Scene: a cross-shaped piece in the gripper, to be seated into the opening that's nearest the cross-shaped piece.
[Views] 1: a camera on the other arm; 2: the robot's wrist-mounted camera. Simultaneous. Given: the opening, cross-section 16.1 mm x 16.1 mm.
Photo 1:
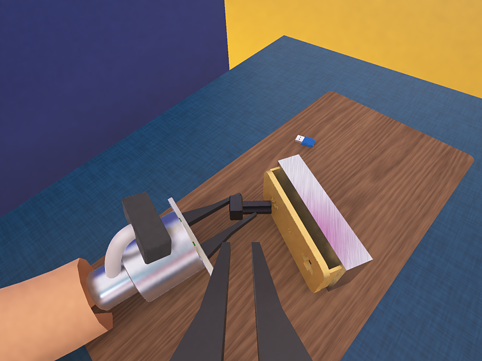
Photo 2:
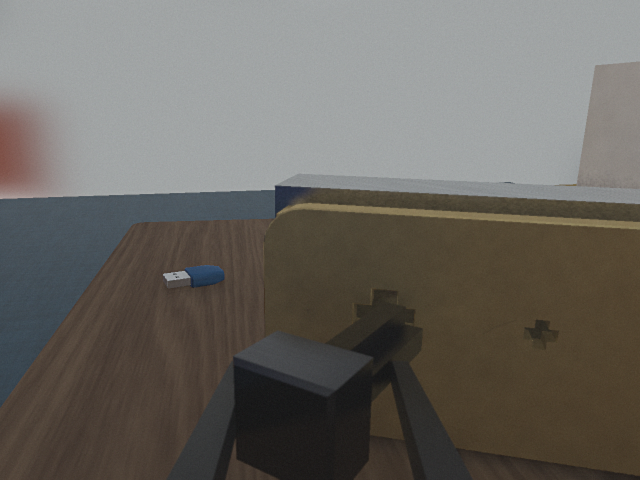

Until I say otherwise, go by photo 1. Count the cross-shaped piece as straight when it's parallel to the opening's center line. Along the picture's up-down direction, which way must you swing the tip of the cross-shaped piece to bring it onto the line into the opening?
Upward
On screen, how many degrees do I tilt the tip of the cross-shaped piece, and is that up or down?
18°, up
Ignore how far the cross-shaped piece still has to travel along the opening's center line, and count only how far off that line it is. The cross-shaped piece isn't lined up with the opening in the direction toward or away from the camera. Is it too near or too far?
Too near
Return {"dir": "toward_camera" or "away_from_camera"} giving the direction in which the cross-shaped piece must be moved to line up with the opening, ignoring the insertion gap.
{"dir": "away_from_camera"}
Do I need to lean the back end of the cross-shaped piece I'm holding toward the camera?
Yes.
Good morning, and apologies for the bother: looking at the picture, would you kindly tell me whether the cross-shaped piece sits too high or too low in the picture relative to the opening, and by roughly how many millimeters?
Too low, by 3.2 mm
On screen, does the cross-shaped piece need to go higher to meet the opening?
Yes
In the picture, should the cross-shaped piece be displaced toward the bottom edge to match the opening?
No
